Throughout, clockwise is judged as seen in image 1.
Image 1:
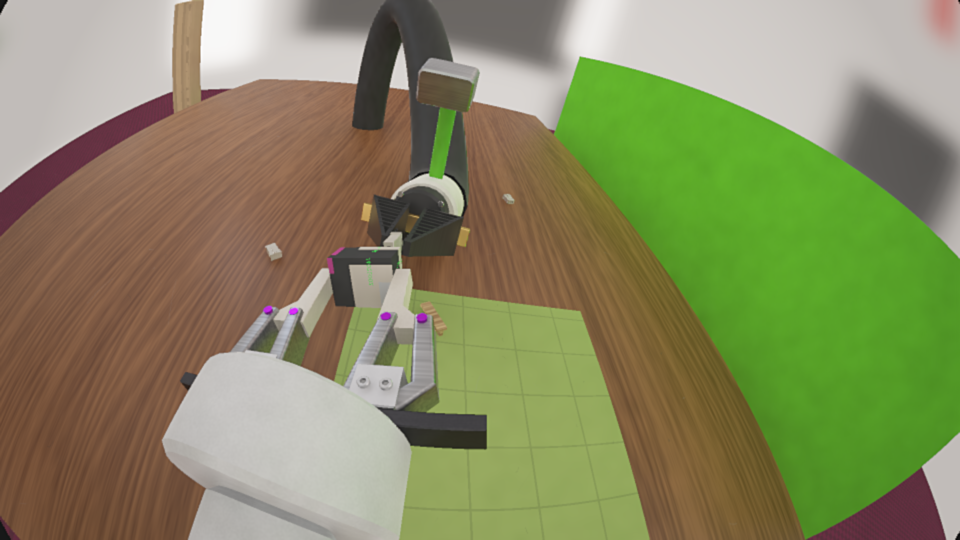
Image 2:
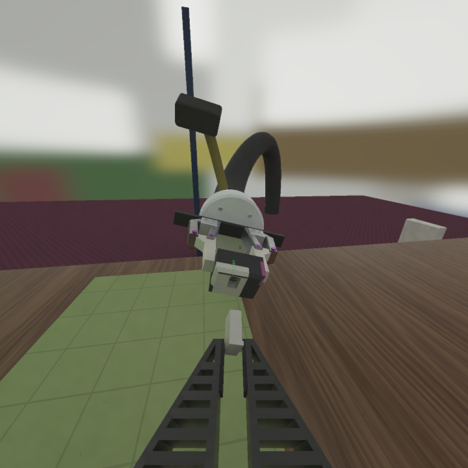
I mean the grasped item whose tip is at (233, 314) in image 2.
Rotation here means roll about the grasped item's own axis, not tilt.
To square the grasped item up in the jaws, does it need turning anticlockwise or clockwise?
clockwise
